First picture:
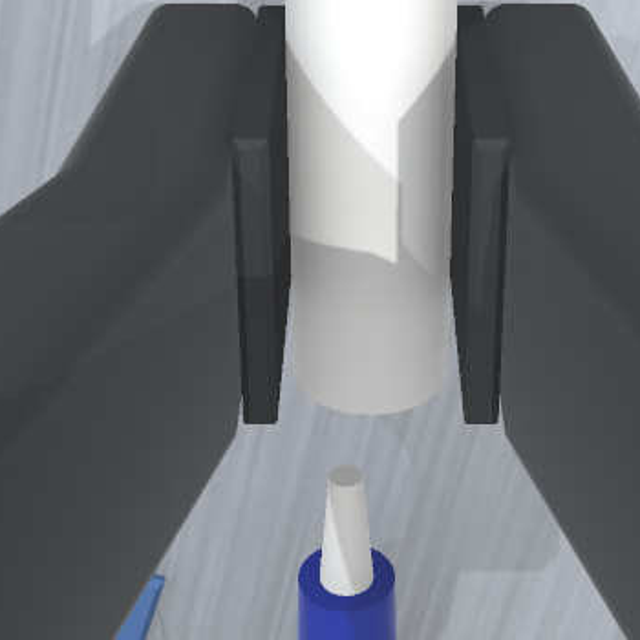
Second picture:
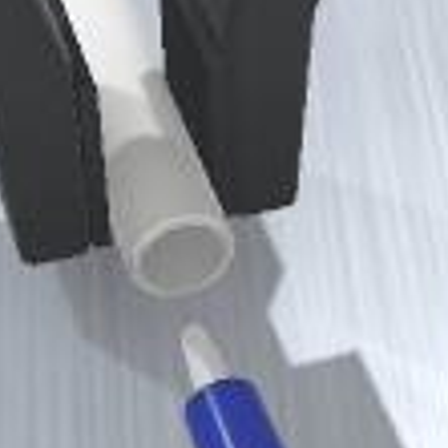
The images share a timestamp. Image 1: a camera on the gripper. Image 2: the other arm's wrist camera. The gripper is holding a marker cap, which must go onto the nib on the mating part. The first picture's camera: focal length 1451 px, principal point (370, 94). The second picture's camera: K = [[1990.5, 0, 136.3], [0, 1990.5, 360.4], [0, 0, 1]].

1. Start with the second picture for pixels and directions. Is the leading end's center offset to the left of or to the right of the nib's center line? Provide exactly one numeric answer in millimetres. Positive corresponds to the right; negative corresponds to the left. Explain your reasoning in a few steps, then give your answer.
Leading end at (182, 258), nib at (192, 334)
Gap along the axis ≈ 10.5 mm
Pushed straight on, it lands at (210, 326)
Its miss has a component of 19.5 px to the right
Scale that way ≈ 9.52 px/mm
Offset = 19.5 / 9.52 = 2.0 mm
=> 2.0
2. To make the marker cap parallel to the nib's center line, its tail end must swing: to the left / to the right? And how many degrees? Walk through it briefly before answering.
Leading end at (182, 258)
30 mm back along its center line: (113, 87)
If it were straight, that would be at (112, 87)
The difference has a component of 0.7 px to the right
At about 8.46 px/mm, that's 0.7 / 8.46 = 0.1 mm
Its tail end leans asin(0.1 / 30) = 0° that way
=> 0 degrees
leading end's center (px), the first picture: (370, 371)
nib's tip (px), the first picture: (345, 475)
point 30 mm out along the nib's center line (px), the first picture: (342, 142)
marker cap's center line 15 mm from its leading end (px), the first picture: (370, 200)
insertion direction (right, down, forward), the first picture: [0.00, 0.92, 0.40]
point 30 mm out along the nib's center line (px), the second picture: (119, 151)
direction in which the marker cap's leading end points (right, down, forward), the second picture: [0.26, 0.71, -0.65]
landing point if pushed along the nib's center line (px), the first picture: (370, 480)
